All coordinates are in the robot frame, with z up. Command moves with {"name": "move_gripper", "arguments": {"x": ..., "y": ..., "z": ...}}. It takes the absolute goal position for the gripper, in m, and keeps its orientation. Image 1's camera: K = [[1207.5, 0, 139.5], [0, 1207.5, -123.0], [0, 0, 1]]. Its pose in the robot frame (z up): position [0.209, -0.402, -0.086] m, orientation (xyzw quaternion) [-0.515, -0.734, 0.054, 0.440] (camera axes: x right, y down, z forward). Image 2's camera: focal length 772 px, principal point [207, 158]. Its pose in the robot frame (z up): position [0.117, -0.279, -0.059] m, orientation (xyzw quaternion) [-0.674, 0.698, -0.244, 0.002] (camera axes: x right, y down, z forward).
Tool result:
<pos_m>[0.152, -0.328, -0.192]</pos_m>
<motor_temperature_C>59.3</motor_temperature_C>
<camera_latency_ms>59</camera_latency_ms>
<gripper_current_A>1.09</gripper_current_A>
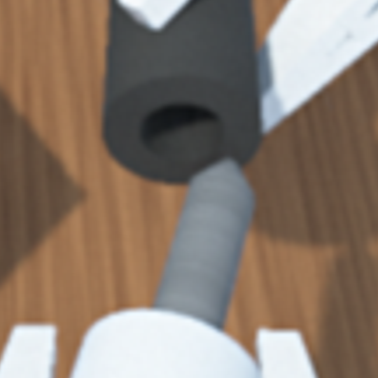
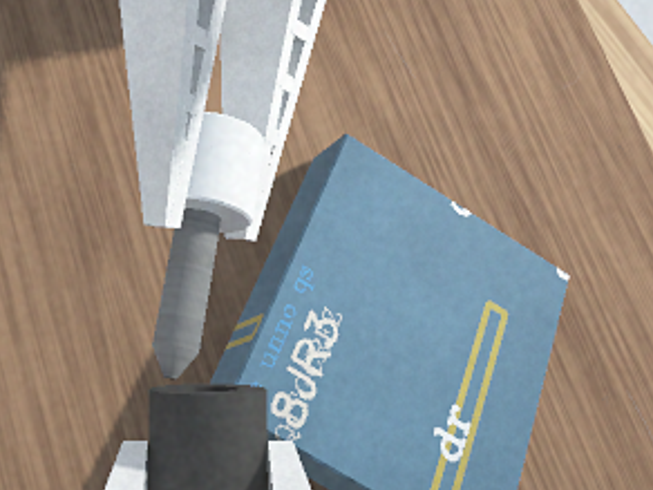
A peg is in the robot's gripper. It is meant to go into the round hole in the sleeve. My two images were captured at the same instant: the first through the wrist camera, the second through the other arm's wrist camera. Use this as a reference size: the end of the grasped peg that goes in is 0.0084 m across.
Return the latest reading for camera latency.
59 ms

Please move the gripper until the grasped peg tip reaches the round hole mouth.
{"name": "move_gripper", "arguments": {"x": 0.150, "y": -0.335, "z": -0.193}}

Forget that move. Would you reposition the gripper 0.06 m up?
{"name": "move_gripper", "arguments": {"x": 0.152, "y": -0.328, "z": -0.132}}
